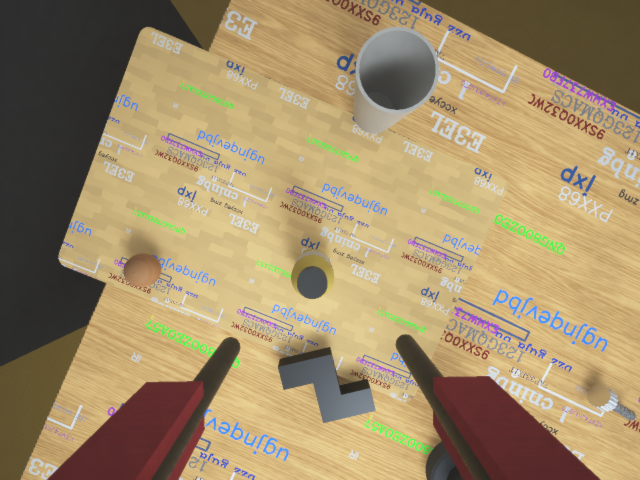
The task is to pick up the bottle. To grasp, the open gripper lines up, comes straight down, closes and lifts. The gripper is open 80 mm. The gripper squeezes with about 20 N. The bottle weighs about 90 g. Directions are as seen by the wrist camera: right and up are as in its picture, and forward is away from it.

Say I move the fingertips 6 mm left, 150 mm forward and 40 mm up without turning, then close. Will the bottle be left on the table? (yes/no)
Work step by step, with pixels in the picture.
Open fingertips: [271, 256] and [354, 254]
Their height above the table: 80 mm
Way in: clear.
Between the pads: nothing. They close 2 mm to the side of it.
Answer: yes

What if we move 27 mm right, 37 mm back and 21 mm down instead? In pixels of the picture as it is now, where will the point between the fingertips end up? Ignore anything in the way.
[384, 425]

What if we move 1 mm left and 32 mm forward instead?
[317, 328]

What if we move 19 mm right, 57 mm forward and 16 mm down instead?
[346, 343]

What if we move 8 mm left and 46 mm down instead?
[302, 434]
